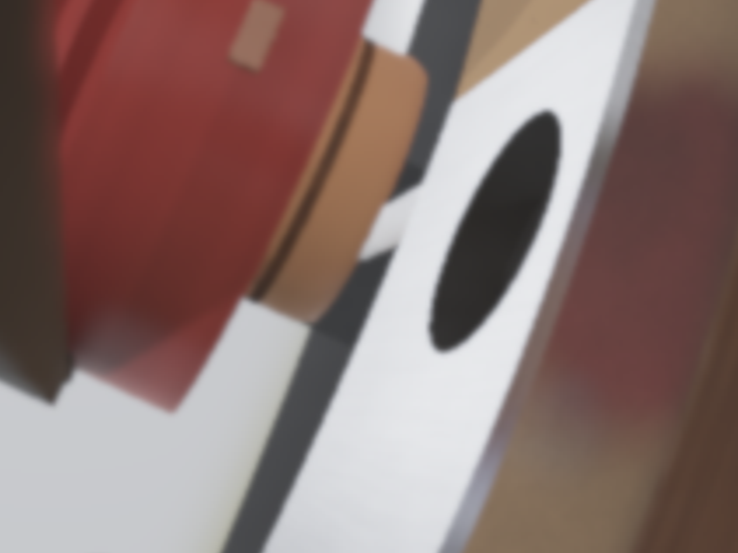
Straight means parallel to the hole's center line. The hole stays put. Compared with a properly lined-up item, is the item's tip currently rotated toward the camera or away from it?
The tip is rotated 3° toward the camera.
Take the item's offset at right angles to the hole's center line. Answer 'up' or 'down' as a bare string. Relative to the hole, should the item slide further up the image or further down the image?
up
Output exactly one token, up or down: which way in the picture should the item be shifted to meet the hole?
up
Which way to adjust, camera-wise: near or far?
Far.
